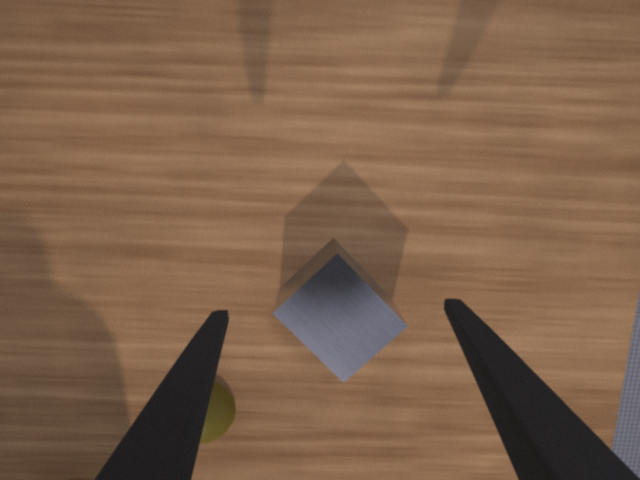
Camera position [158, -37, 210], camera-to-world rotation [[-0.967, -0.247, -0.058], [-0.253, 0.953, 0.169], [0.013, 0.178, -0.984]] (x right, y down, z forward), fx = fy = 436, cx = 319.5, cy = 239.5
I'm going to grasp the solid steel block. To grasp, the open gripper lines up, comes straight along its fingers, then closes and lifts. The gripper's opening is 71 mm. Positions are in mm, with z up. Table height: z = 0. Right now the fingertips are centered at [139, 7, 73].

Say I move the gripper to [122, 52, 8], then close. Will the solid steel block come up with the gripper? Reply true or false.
false

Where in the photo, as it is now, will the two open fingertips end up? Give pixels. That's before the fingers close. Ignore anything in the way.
[268, 359] and [411, 352]

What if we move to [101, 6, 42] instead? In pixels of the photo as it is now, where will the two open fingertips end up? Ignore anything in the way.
[335, 306] and [510, 297]

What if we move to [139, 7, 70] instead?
[230, 311] and [441, 300]

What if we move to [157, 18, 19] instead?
[207, 284] and [365, 277]

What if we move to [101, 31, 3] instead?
[320, 328] and [461, 321]

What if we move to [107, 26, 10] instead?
[309, 320] and [456, 313]

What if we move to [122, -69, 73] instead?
[337, 93] and [572, 81]

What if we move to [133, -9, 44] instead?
[266, 253] and [449, 244]
